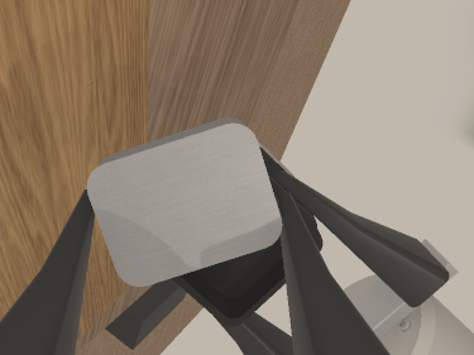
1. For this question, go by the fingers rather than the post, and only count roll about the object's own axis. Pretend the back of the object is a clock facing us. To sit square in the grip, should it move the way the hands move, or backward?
It should move the way the hands move, 19°.

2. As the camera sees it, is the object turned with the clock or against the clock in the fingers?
against

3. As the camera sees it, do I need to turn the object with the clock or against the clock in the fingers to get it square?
with

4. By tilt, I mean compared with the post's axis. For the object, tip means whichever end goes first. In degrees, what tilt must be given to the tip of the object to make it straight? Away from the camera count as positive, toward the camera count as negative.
-4°

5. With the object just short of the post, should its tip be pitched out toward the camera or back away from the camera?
Out toward the camera

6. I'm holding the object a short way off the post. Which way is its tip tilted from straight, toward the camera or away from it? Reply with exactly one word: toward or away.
away

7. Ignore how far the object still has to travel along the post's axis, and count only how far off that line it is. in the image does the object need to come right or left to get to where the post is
right

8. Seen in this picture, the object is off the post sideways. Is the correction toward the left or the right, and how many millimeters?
Toward the right, 19.5 mm

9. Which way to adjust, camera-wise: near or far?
Far.

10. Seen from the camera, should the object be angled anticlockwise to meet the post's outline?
Yes

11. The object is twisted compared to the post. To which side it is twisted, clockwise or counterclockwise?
Clockwise

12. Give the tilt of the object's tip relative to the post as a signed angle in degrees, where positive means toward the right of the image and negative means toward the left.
-3°

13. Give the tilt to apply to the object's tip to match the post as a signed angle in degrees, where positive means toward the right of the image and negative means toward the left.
+3°

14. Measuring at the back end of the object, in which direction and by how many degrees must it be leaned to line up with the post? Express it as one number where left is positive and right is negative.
+3°
